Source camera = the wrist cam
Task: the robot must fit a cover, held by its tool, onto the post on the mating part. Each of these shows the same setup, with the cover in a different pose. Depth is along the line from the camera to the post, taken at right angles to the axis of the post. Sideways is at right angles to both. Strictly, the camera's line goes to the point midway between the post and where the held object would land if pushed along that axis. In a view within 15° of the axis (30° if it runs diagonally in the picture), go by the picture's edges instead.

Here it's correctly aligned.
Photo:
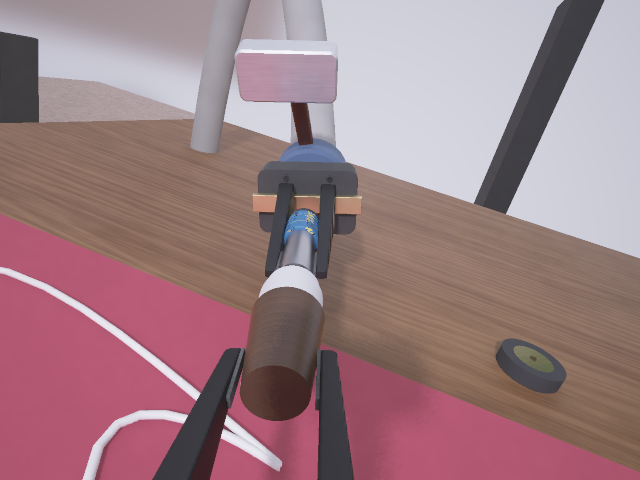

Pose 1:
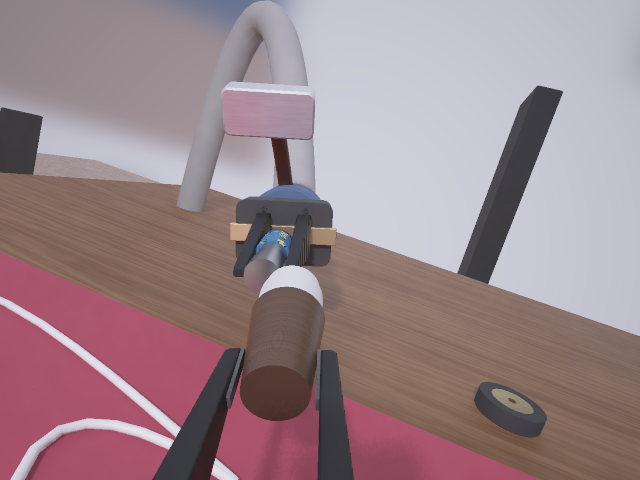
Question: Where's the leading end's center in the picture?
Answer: [292, 289]
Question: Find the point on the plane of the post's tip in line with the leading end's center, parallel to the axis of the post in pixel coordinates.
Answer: [294, 282]

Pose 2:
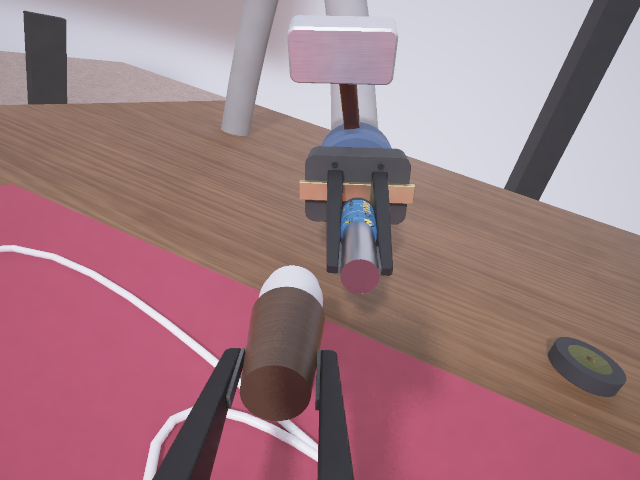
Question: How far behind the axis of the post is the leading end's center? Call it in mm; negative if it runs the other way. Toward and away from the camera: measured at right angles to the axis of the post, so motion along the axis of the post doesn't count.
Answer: 10
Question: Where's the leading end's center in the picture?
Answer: [292, 289]
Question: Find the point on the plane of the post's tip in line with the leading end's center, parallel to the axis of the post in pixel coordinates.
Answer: [293, 288]

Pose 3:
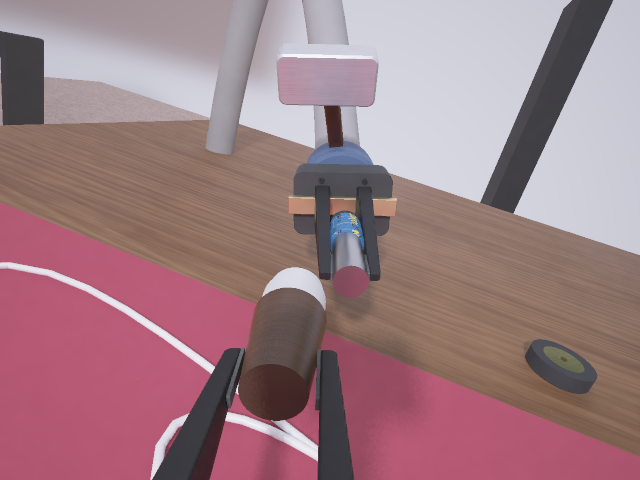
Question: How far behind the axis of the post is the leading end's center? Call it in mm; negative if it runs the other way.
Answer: -1
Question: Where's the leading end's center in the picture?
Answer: [296, 291]
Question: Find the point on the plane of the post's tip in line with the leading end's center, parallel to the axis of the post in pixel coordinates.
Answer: [298, 279]

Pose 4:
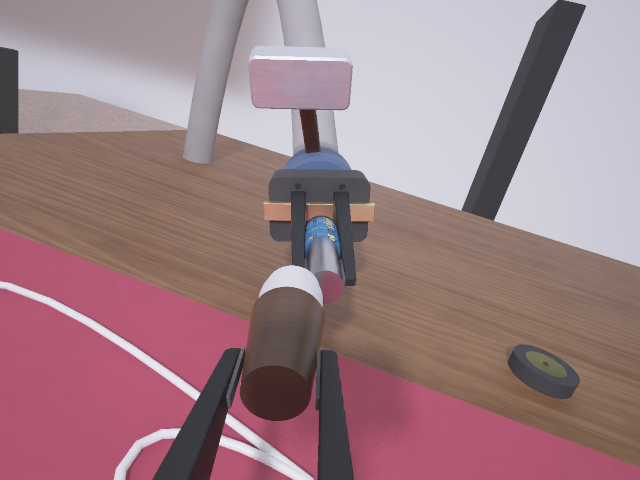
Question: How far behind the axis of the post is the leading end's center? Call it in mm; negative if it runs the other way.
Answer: 0
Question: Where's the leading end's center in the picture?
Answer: [292, 289]
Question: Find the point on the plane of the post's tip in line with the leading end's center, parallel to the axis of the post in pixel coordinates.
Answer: [293, 287]

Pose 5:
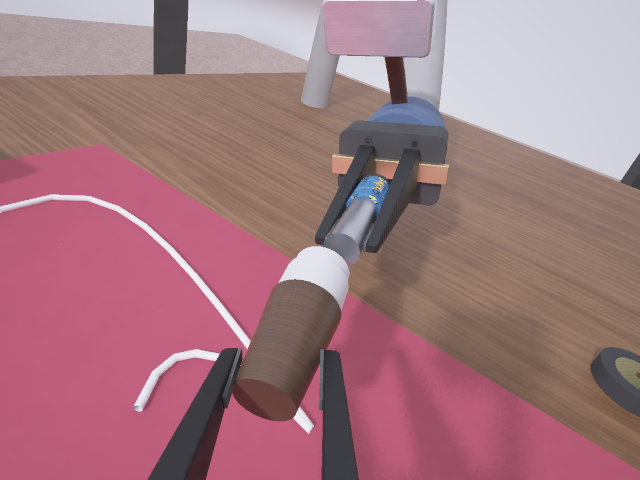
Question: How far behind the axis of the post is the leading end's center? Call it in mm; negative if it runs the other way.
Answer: 5
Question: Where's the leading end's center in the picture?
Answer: [322, 268]
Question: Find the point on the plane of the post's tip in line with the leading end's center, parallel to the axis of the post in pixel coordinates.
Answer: [330, 254]

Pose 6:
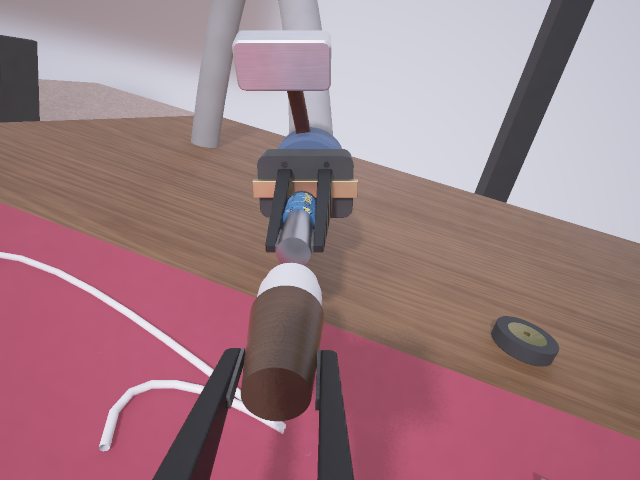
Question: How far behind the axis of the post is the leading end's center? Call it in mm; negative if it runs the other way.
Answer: 5
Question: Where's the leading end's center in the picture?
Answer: [291, 286]
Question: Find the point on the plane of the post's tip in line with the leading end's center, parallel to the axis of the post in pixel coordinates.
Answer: [295, 261]

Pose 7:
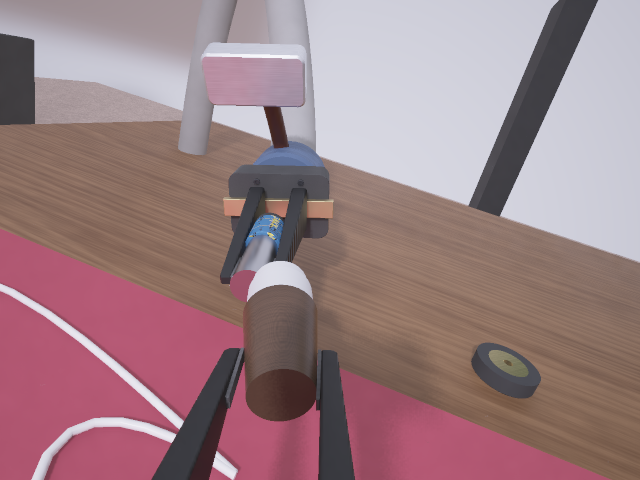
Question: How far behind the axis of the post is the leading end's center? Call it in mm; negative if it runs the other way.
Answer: -10
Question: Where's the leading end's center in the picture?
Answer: [280, 284]
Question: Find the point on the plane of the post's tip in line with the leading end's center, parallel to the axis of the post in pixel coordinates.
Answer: [281, 277]
